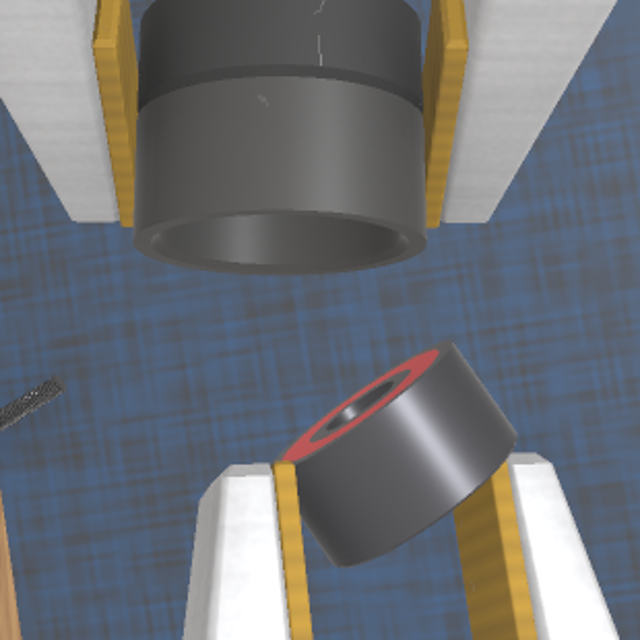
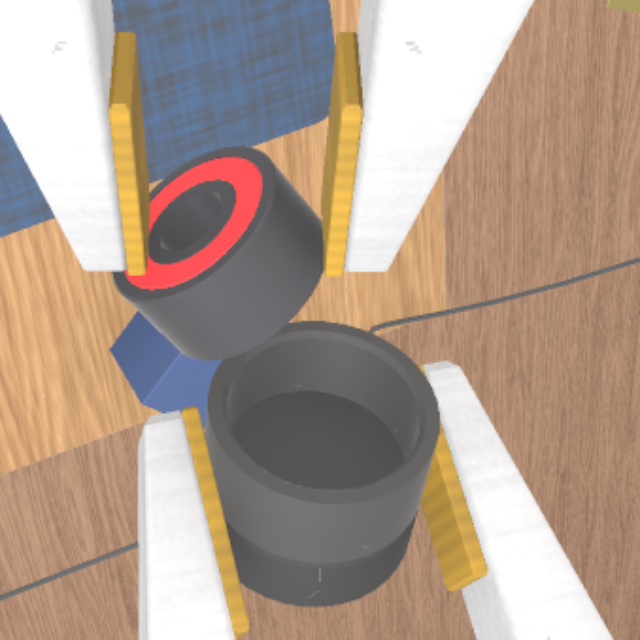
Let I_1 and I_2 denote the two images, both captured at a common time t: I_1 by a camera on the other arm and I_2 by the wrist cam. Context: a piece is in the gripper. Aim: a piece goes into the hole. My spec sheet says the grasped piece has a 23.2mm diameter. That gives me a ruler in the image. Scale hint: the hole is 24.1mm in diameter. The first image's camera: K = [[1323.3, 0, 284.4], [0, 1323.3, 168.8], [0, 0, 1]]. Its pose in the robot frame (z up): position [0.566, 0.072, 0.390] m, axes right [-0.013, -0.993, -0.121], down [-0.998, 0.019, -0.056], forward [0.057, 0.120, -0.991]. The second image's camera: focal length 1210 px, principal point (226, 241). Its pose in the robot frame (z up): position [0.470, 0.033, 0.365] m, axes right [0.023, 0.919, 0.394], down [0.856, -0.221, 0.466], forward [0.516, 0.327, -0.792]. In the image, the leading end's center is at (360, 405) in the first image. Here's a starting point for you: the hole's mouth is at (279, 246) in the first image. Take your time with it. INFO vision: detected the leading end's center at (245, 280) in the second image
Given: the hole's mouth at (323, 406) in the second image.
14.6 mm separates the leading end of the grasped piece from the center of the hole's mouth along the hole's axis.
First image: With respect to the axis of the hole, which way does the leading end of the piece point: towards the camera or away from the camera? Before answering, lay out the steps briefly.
If it were straight, the piece would be seen about 84° from end-on
It's seen about 97° from end-on
Its tail end leans 97 - 84 = 13° away from the camera, so its leading end points towards the camera
So: Towards

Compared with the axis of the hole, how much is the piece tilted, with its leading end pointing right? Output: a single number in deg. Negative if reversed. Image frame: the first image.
-35

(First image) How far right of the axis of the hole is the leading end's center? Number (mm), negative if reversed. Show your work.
Leading end at (360, 405), hole at (279, 246)
Gap along the axis ≈ 14.6 mm
Pushed straight in, it lands at (358, 266)
Its miss has a component of 78.2 px right
Scale that way ≈ 9.77 px/mm
Offset = 78.2 / 9.77 = 8.0 mm
So: 8.0

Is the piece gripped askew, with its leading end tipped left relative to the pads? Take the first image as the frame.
Yes

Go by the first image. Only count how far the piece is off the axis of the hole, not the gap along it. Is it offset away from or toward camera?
Away

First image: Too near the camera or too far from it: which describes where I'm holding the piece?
Too far from it.

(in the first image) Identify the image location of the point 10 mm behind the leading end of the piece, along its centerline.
(416, 486)

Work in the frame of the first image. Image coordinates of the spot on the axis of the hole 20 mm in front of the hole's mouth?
(279, 452)

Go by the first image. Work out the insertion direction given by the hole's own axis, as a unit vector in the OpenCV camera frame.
[0.00, -0.96, 0.28]

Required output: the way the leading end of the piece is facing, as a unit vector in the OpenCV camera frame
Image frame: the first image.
[-0.57, -0.82, 0.05]

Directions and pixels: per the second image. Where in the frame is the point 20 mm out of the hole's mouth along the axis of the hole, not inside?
(343, 293)

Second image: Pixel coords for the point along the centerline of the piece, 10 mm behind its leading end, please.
(197, 228)

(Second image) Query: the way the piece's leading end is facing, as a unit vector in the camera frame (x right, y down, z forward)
[0.56, 0.62, 0.55]

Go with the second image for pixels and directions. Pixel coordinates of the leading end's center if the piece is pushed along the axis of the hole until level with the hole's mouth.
(238, 360)

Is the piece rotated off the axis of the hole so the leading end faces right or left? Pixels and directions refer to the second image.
Right

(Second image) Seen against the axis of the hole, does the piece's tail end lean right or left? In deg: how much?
37 deg left
